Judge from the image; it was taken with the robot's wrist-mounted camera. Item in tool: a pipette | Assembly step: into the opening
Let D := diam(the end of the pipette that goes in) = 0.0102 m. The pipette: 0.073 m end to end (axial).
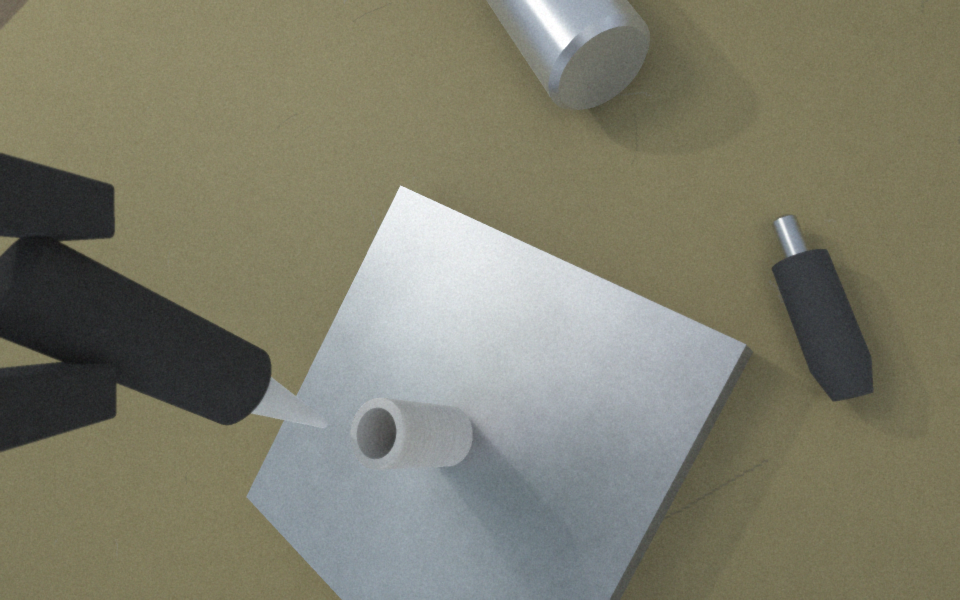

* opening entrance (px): (376, 433)
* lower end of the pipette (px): (324, 424)
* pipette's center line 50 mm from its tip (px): (136, 337)
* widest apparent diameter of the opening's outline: 52 px
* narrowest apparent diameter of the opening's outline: 39 px
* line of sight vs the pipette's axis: 50°
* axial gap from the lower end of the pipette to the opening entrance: 1.8 mm
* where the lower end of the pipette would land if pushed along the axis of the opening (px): (329, 424)
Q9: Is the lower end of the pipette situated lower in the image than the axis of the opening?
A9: no
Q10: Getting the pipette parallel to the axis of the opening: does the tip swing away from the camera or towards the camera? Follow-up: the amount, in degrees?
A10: away, 4°
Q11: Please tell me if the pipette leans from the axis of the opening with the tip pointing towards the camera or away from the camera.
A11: towards
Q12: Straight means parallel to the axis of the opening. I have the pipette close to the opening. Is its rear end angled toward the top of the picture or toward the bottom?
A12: Top
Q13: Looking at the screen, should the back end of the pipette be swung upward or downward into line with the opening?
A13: downward
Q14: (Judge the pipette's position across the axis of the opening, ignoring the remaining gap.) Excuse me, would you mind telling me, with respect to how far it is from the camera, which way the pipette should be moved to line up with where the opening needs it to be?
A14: Nearer the camera
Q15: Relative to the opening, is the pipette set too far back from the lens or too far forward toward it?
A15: Too far back from the lens, 14.7 mm.
